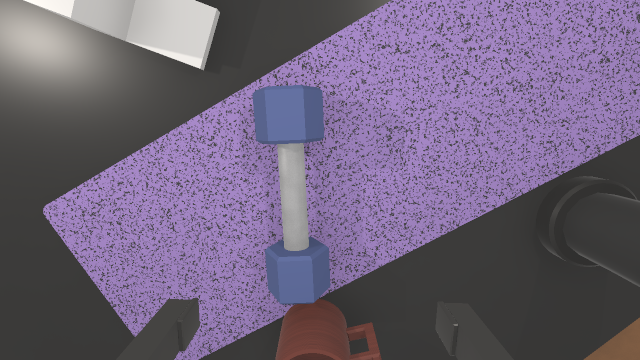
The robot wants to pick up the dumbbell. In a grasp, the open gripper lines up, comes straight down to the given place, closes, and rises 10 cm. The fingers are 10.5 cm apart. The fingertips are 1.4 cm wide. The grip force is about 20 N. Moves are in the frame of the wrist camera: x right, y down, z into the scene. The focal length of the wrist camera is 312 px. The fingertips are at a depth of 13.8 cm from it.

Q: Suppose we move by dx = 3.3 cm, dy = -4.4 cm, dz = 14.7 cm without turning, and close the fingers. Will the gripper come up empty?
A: Yes

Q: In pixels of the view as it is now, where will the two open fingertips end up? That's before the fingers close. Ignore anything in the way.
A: (297, 196) and (412, 197)

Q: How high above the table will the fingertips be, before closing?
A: 3.3 cm

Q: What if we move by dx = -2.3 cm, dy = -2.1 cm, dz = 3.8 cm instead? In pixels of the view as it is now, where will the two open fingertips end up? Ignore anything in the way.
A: (185, 246) and (370, 248)

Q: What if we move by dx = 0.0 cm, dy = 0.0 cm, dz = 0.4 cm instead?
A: (203, 307) and (432, 311)

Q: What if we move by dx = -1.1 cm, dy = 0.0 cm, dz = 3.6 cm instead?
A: (204, 284) and (393, 287)

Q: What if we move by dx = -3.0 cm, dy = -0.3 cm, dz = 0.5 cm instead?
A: (138, 300) and (367, 303)
